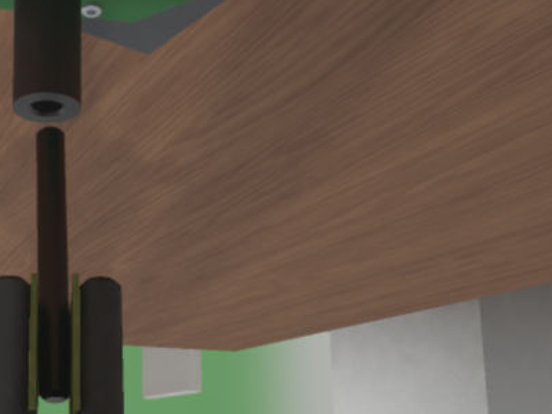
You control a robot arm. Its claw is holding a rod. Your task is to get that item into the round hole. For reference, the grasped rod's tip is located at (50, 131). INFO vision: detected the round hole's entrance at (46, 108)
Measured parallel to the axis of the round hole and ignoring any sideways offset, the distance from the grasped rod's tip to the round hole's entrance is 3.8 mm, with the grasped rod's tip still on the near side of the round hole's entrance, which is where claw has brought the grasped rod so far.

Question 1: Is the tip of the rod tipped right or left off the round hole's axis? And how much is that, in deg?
Left, 1 deg
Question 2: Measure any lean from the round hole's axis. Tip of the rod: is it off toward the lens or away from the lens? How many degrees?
Away from the lens, 13°
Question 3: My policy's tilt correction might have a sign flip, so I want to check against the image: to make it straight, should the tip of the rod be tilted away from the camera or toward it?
The tip should be tilted toward the camera.
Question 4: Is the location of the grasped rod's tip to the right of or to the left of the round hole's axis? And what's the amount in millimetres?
Right, 1 mm
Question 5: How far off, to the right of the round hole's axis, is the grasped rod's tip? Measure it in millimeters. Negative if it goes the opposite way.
1
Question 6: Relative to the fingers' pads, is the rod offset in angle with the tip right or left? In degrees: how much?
Left, 1 deg
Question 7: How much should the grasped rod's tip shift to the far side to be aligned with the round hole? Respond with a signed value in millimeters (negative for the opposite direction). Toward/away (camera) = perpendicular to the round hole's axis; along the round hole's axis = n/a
-1
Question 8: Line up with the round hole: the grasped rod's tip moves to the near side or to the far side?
Near side
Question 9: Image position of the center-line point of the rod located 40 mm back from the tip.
(54, 347)
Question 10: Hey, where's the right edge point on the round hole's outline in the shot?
(62, 108)
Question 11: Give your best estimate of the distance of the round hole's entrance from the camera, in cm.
13.8 cm
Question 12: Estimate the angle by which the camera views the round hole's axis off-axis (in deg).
65 deg
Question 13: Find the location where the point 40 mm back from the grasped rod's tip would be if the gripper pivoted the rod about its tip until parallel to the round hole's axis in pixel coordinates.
(48, 360)
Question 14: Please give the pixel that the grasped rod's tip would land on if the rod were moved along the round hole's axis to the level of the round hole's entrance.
(50, 111)
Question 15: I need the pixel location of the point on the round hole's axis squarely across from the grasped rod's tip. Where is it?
(46, 129)
